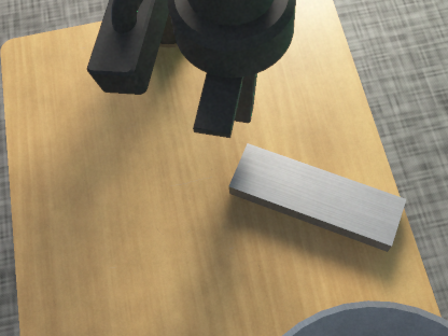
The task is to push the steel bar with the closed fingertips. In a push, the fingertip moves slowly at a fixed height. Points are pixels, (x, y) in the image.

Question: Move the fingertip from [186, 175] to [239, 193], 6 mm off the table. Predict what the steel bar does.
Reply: It slides along with almost no turn.
